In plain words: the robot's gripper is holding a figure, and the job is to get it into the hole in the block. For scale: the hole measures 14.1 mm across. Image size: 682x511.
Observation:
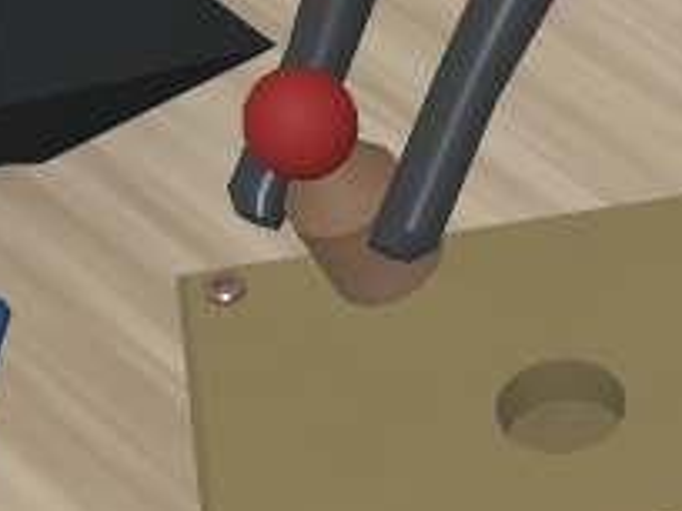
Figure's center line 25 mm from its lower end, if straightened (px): (351, 67)
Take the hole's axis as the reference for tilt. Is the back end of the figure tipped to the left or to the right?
left
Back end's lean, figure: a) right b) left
b
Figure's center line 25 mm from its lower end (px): (282, 94)
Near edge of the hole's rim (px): (569, 453)
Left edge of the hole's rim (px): (496, 415)
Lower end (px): (388, 262)
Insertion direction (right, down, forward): [-0.01, 0.63, 0.78]
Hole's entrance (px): (561, 405)
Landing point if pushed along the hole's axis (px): (417, 409)
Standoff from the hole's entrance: 21.9 mm
